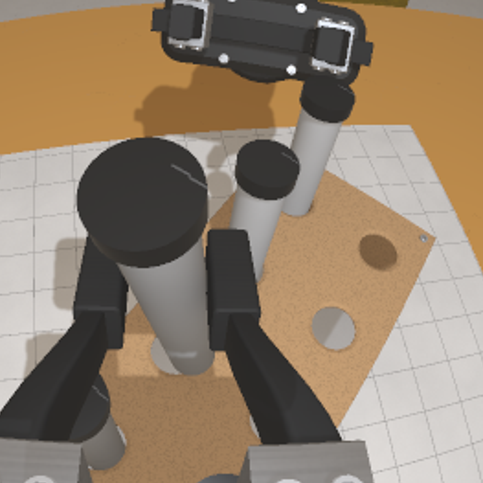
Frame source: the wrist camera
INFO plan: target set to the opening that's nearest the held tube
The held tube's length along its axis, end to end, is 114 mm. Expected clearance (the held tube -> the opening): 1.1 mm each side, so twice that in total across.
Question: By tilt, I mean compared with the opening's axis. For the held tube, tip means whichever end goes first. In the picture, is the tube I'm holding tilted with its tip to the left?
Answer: No
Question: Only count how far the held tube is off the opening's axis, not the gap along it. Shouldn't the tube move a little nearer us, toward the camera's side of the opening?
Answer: No
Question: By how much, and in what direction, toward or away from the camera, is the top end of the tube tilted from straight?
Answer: 8.5° toward the camera
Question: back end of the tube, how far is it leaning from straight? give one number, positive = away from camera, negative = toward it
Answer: -8.5°
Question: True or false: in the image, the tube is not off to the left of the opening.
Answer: True
